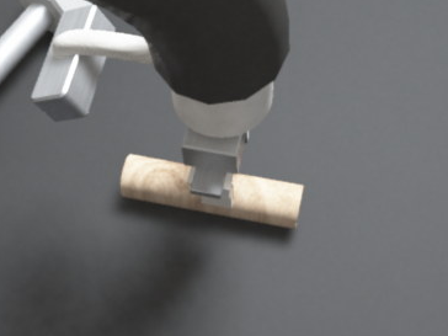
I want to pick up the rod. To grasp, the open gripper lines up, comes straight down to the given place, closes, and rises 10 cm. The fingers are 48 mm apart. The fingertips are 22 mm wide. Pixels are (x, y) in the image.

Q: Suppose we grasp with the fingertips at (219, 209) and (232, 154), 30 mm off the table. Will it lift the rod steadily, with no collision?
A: No.
